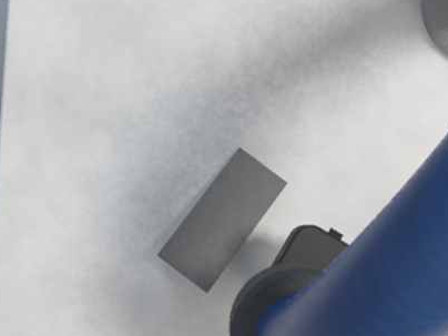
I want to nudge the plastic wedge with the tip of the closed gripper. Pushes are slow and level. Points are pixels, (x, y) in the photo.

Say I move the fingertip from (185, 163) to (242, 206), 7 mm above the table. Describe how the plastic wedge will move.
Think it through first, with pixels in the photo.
In the photo, it goes mostly right.
The center of mass is at (212, 233).
The push's line passes above the center of mass.
Pushing right, above the center of mass, turns it clockwise.
Answer: It slides, and turns clockwise by about 35° (seen from above).
